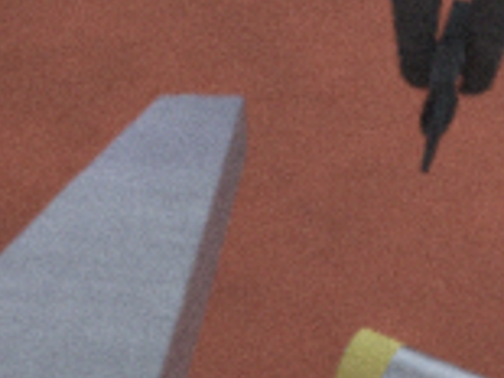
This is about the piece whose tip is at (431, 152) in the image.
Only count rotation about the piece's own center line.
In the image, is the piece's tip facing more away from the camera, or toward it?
Toward

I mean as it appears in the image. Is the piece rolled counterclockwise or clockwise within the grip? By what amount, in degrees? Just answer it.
12.2° clockwise
